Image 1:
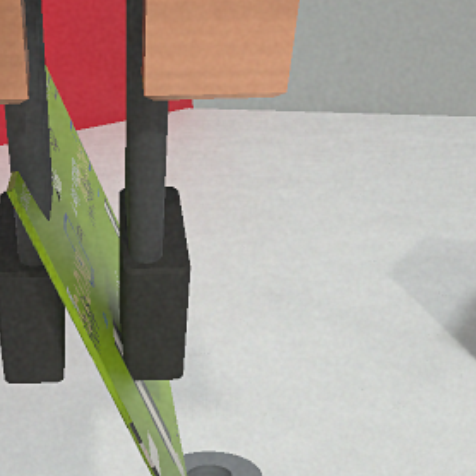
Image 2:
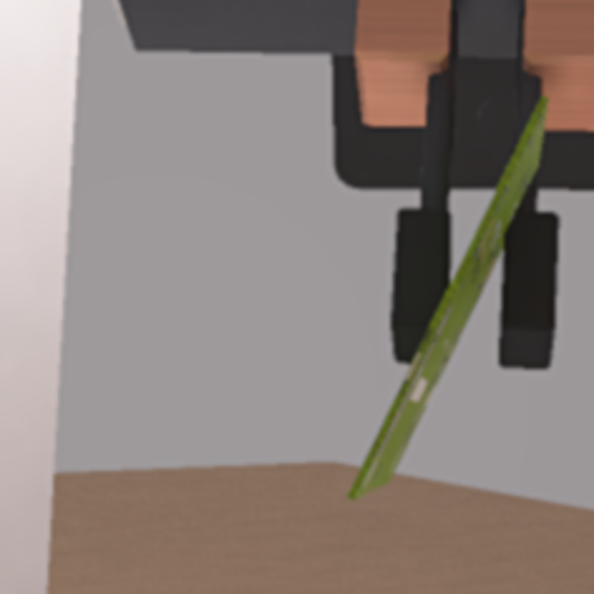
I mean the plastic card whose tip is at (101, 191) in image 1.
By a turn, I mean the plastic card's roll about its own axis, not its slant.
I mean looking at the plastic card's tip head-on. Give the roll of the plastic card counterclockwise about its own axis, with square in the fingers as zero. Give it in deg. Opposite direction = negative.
-23
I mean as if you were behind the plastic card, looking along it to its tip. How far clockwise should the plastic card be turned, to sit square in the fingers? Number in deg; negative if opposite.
23
